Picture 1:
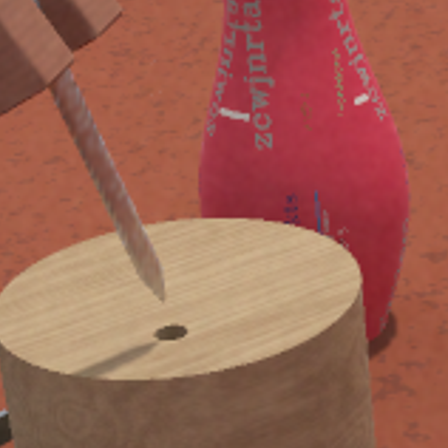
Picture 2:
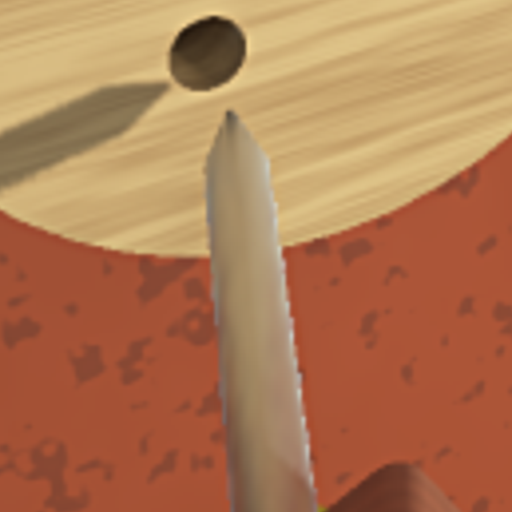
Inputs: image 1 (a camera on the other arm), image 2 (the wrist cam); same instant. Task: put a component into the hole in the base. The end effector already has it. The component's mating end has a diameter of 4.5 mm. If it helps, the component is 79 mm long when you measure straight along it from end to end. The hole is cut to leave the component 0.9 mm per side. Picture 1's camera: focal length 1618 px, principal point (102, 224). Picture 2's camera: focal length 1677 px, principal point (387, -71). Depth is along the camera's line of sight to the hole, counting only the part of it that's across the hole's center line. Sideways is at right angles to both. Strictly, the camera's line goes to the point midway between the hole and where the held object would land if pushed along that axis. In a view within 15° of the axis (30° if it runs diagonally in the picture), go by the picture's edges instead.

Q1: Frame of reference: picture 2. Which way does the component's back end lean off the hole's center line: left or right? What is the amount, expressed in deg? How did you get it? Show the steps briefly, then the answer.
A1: Tip at (230, 113)
30 mm back along its center line: (262, 411)
If it were straight, that would be at (414, 355)
The difference has a component of 154.0 px left
At about 18.01 px/mm, that's 154.0 / 18.01 = 8.6 mm
Its back end leans asin(8.6 / 30) = 17° that way, so its tip points right
Answer: Left, 17°
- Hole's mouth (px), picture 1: (170, 332)
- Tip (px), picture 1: (164, 301)
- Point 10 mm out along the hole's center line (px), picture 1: (164, 282)
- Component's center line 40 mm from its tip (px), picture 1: (77, 117)
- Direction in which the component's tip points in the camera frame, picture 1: [0.38, 0.78, 0.50]
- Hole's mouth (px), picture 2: (207, 54)
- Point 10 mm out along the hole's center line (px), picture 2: (256, 115)
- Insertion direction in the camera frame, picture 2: [-0.43, -0.37, 0.83]
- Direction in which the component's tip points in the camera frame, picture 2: [-0.14, -0.46, 0.88]
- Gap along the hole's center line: 7.0 mm
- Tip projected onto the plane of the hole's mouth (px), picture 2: (197, 70)
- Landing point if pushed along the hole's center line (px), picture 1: (169, 336)
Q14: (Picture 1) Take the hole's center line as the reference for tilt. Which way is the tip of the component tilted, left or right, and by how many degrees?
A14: Right, 15 degrees
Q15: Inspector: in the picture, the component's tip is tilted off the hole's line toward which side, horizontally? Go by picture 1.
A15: Right
